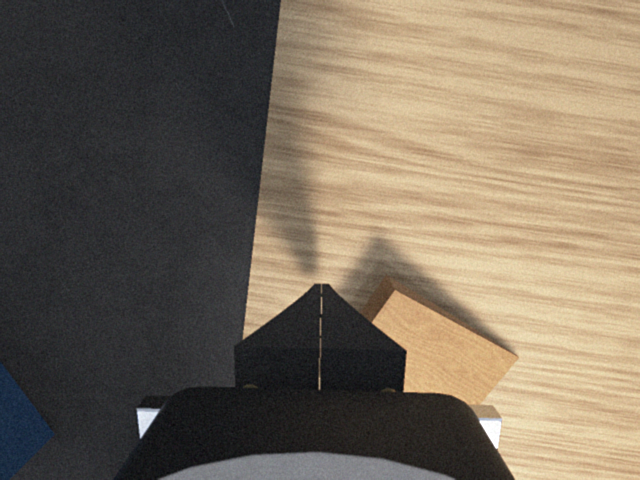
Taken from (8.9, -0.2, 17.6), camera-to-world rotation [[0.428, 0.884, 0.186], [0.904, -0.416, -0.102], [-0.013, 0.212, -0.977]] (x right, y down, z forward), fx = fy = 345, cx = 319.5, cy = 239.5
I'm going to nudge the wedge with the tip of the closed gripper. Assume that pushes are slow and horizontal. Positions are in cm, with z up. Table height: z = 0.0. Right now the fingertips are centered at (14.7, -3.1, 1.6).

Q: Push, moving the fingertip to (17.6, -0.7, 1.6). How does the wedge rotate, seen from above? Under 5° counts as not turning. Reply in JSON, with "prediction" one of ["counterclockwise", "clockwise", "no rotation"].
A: {"prediction": "no rotation"}
